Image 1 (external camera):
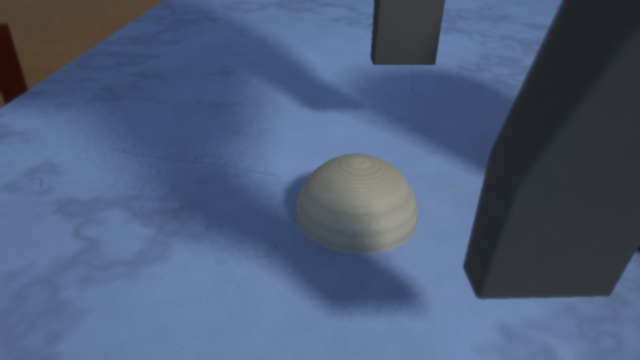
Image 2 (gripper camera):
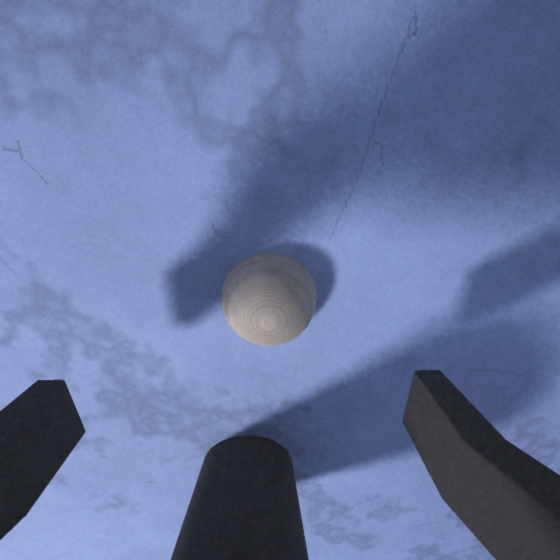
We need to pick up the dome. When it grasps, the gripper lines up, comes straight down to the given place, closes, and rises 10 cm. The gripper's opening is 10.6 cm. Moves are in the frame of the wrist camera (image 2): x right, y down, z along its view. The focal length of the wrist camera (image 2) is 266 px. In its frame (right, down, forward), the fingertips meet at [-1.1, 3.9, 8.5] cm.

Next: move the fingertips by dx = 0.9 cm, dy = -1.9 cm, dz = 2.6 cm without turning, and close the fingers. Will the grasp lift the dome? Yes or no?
Yes
